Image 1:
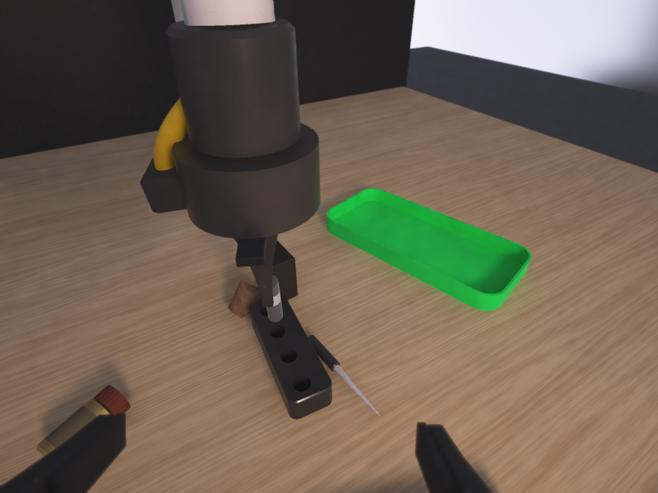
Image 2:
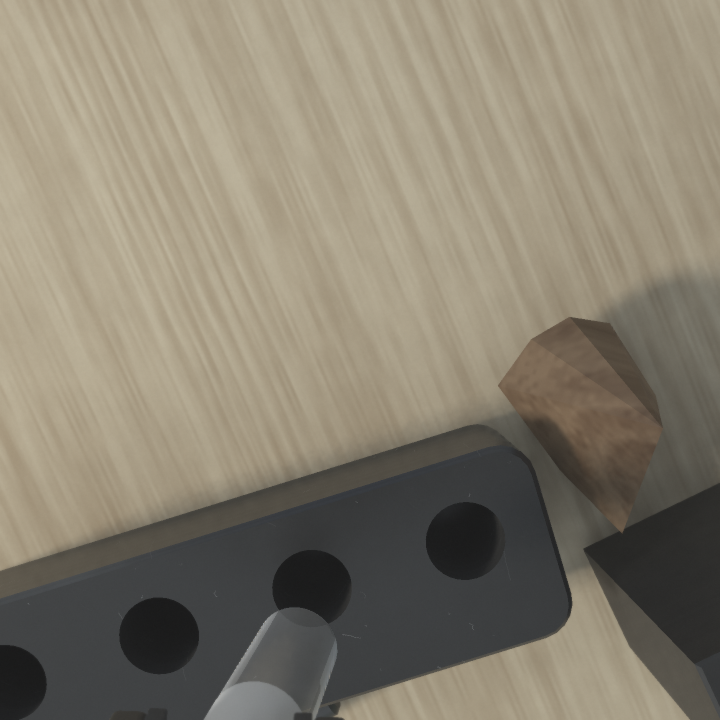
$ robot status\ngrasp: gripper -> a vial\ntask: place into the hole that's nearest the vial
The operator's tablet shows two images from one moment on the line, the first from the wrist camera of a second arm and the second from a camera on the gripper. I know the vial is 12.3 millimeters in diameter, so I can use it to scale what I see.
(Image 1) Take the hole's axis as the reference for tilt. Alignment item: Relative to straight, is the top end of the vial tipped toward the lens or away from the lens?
The top end is tipped 9° toward the lens.

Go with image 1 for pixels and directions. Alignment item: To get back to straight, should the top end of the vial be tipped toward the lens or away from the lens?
The top end should be tipped 9° away from the lens.

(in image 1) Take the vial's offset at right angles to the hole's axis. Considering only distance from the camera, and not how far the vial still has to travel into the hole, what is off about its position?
It is too close to the camera

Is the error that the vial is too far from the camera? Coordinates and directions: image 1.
No
